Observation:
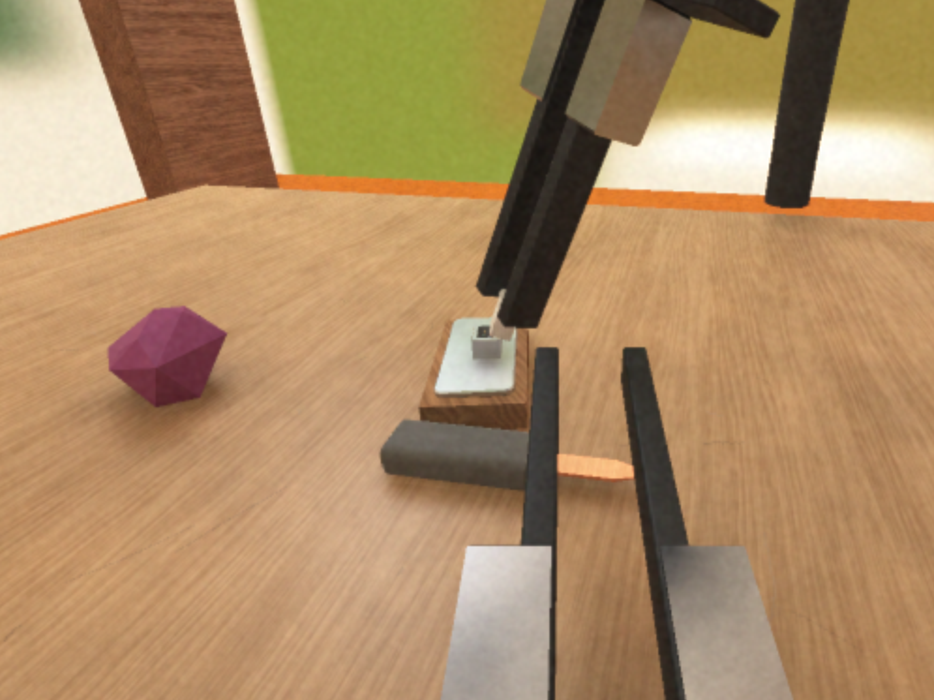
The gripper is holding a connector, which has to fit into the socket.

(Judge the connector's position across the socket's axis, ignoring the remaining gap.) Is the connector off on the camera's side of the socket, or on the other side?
the camera's side

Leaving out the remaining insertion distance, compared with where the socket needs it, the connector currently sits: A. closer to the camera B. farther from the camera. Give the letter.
A

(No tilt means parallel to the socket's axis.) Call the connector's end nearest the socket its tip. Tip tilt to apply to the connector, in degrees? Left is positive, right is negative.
-21°

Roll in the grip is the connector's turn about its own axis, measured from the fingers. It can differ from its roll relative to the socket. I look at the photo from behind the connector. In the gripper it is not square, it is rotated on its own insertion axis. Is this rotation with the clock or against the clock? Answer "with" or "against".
with

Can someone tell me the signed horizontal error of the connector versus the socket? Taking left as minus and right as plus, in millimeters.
+5.9 mm

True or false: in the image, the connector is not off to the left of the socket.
True

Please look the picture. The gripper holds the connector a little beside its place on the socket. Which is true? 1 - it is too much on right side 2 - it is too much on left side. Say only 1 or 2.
1
